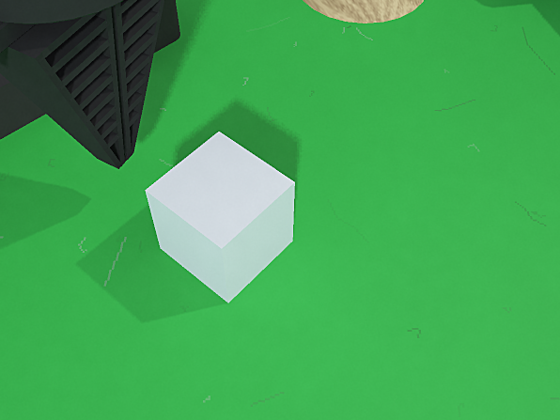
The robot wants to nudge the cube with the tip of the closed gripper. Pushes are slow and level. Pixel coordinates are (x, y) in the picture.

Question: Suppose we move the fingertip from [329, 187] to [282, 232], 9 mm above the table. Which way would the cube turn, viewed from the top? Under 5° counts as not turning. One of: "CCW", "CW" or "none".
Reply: CW
